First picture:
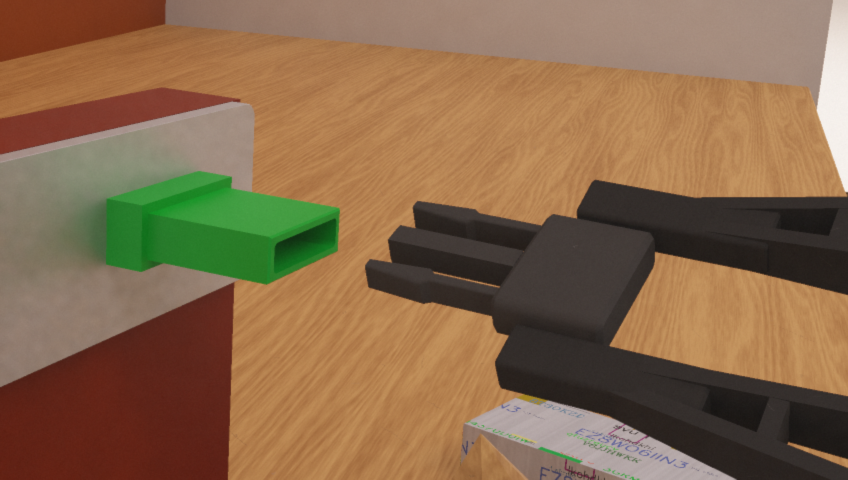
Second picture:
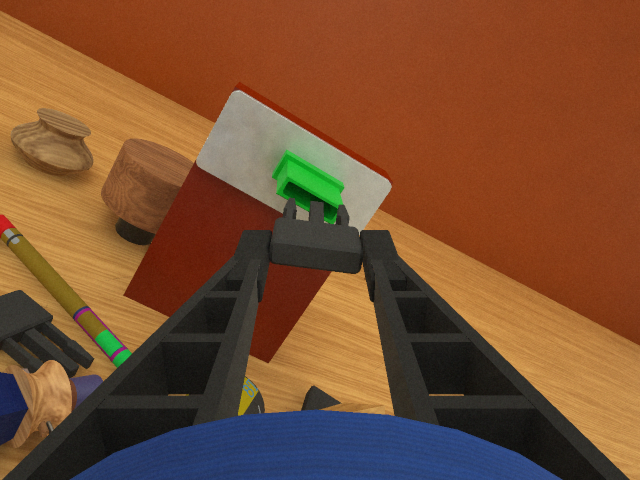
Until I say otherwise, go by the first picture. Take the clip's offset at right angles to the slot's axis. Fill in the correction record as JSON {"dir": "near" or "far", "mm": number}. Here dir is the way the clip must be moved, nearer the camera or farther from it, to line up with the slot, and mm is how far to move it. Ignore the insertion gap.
{"dir": "far", "mm": 2}
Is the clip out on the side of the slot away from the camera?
No
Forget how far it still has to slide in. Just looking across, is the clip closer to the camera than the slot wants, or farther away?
closer
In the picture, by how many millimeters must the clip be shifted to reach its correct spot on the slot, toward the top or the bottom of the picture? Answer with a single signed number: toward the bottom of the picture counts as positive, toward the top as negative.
+3 mm
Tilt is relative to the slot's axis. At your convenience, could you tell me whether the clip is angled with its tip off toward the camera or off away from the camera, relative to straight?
Away
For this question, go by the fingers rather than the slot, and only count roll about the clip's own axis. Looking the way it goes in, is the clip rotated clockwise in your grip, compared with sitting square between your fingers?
Yes
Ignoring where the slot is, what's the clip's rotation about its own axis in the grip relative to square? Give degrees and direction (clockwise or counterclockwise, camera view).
8° clockwise
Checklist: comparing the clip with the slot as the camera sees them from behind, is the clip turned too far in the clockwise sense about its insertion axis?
No
